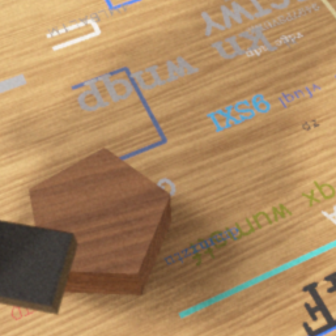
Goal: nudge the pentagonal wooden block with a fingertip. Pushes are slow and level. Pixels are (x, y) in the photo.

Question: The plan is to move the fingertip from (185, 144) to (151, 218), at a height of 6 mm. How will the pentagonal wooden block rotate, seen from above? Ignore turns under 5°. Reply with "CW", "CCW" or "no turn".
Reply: CW
